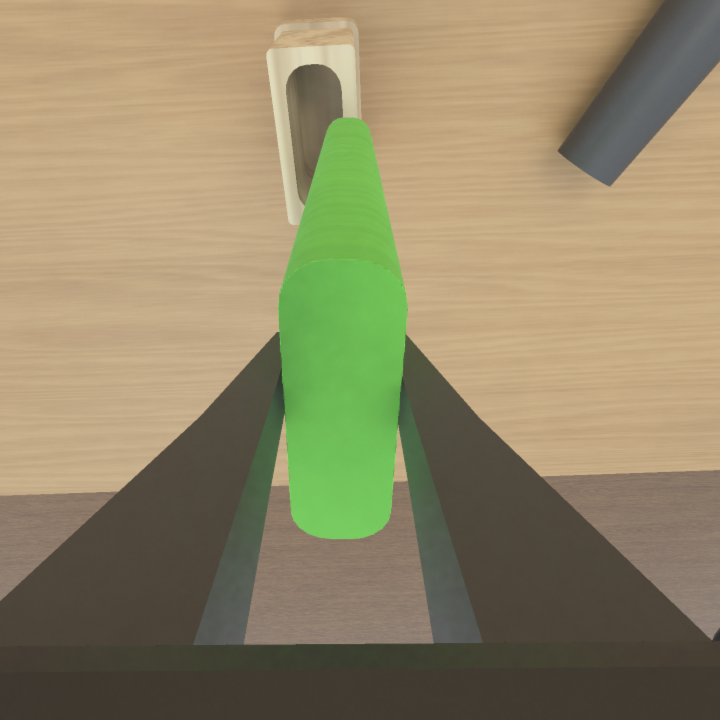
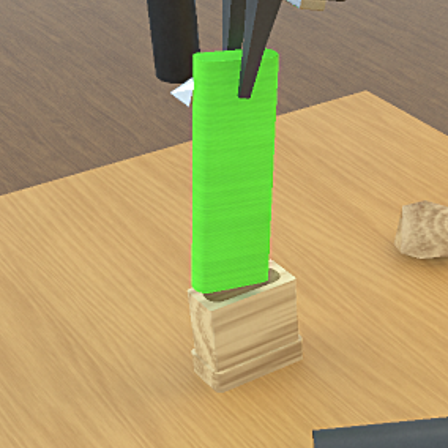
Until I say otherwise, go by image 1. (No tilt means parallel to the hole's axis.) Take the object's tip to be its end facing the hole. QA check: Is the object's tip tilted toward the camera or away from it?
The tip is tilted 7° away from the camera.
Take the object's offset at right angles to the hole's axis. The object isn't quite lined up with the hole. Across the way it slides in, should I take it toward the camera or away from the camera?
toward
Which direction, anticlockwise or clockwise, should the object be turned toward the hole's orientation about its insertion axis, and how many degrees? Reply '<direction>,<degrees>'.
anticlockwise,4
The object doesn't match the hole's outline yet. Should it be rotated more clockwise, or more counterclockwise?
It should be rotated more counterclockwise.
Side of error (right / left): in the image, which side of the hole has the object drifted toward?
Right
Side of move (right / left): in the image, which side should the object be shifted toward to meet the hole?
Left
